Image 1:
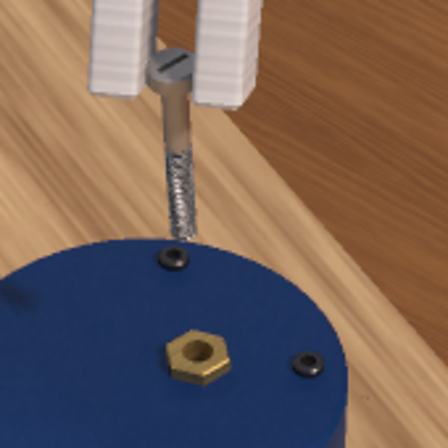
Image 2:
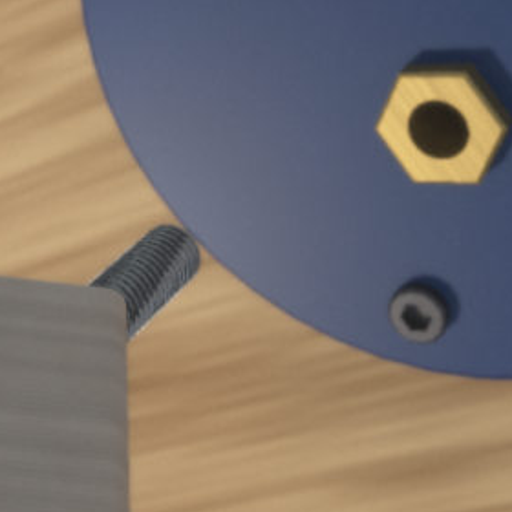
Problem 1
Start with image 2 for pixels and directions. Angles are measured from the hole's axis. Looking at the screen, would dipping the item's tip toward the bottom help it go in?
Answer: No
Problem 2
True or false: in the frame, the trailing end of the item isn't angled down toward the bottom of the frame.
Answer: True
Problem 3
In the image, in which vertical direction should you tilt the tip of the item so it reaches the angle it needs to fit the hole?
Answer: Up
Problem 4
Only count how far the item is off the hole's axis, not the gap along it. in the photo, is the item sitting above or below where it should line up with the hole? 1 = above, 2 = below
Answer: 1
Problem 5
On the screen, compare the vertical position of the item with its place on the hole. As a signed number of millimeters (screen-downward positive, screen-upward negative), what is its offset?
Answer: -2.3 mm
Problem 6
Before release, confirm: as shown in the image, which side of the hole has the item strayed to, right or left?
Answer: Left
